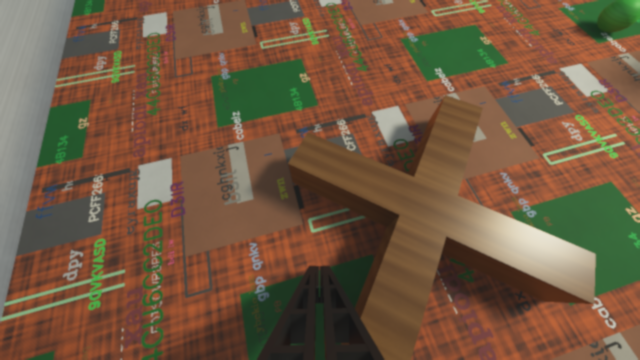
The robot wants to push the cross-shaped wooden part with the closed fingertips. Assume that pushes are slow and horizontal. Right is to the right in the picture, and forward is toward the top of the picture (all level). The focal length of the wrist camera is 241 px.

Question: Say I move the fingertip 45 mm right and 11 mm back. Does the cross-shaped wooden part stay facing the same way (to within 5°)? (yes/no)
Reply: no
